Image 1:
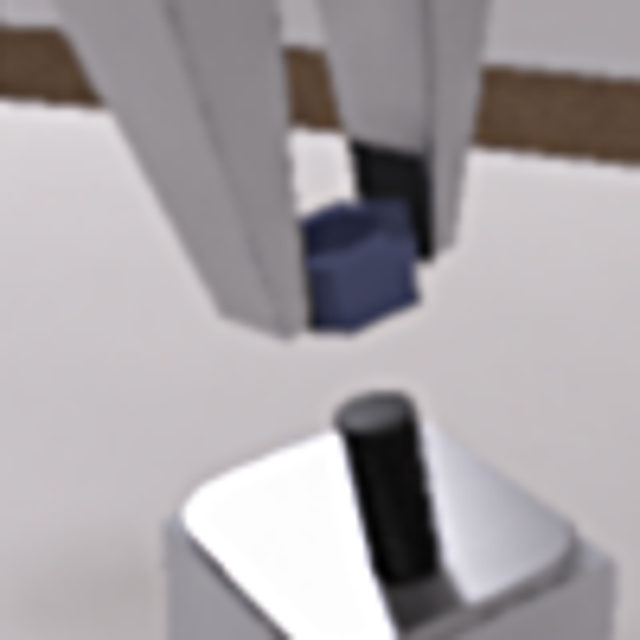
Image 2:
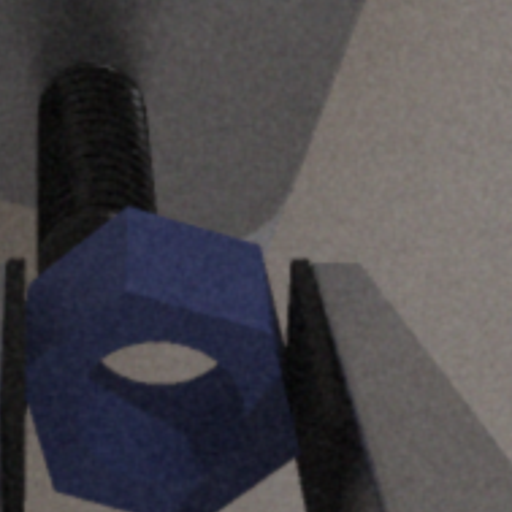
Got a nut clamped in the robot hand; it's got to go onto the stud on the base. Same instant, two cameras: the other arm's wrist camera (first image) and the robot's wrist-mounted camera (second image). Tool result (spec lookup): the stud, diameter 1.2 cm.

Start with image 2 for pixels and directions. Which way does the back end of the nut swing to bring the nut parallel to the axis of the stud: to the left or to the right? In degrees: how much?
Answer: Right, 4°
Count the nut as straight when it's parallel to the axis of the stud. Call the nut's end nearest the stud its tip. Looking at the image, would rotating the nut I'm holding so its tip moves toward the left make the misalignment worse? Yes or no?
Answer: No
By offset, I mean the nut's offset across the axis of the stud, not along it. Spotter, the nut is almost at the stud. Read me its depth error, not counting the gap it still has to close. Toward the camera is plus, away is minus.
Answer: +5.2 mm
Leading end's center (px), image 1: (351, 300)
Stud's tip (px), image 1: (374, 409)
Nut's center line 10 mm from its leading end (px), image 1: (334, 234)
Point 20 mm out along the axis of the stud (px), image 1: (347, 274)
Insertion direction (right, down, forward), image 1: [0.15, 0.89, 0.42]
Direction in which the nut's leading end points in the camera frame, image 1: [0.19, 0.87, 0.46]
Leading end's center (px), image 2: (158, 318)
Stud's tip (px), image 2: (99, 268)
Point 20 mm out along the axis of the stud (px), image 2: (108, 438)
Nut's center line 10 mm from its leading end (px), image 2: (159, 411)
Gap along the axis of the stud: 13.3 mm
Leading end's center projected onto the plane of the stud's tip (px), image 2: (147, 216)
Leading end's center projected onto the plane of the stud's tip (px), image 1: (368, 386)
